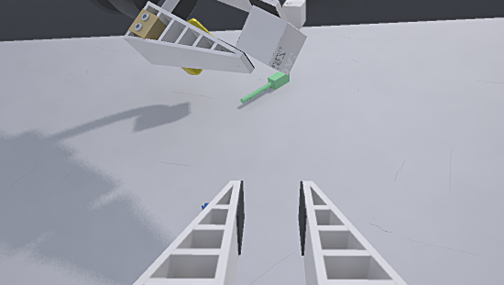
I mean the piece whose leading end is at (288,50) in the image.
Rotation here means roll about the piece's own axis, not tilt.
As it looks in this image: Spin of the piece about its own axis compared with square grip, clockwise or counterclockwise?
counterclockwise

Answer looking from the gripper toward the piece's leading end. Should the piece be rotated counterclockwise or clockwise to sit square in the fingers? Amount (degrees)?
counterclockwise, 20°

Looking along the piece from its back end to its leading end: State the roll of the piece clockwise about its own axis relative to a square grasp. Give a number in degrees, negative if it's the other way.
+20
